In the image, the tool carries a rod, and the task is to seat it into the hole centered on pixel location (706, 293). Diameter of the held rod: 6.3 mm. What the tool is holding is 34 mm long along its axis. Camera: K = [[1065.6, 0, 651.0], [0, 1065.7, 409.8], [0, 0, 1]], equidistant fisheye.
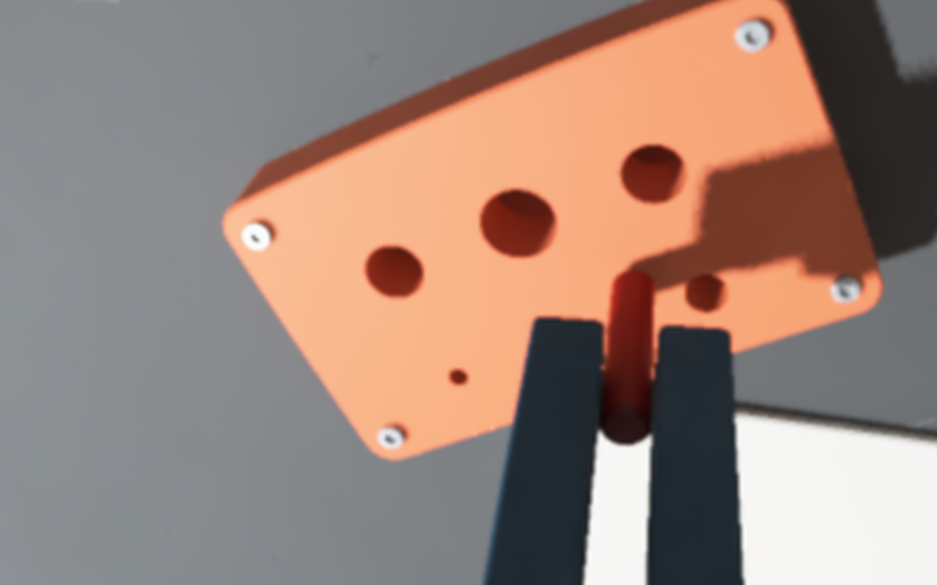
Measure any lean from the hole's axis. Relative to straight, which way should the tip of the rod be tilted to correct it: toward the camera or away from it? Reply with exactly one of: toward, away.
toward
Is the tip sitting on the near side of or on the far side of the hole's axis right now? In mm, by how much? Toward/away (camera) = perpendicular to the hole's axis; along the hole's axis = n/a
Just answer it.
near side, 2.2 mm
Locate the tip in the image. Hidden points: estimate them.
(633, 286)
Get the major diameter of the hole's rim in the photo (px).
45 px
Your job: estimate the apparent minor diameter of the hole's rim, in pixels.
38 px
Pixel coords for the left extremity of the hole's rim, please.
(684, 293)
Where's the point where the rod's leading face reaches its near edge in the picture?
(633, 271)
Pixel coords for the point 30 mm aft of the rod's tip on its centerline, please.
(626, 409)
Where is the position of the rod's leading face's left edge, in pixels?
(616, 286)
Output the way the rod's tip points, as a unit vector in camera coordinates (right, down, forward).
[0.01, -0.58, 0.81]
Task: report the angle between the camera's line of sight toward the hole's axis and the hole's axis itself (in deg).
31°
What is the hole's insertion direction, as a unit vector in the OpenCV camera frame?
[0.02, -0.61, 0.79]
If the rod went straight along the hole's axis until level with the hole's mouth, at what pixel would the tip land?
(633, 280)
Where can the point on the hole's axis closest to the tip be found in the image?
(706, 300)
